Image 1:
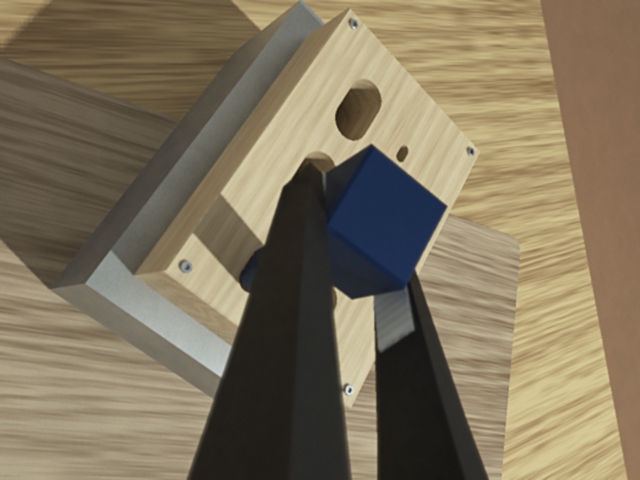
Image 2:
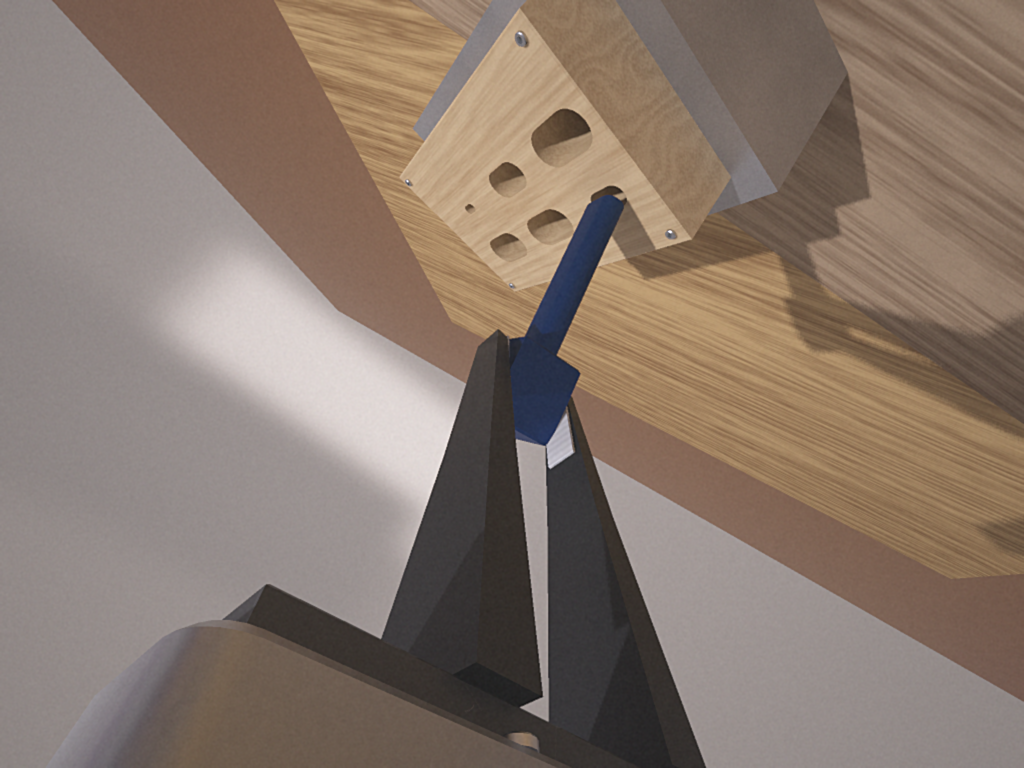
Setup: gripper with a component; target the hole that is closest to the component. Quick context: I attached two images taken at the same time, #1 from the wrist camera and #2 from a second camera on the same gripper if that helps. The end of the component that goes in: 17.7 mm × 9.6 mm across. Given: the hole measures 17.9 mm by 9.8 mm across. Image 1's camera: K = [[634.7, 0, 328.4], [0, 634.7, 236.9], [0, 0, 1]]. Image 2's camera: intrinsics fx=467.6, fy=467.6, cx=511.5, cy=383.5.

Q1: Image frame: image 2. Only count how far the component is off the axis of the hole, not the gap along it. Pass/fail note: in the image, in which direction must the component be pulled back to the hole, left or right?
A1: Left
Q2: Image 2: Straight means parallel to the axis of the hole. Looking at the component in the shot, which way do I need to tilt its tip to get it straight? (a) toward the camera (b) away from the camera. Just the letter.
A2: b
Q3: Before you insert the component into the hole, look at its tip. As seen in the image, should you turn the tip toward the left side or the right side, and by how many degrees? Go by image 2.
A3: The right side, 9 degrees
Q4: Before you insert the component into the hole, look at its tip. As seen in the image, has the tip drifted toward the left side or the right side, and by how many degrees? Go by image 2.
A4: The left side, 9 degrees
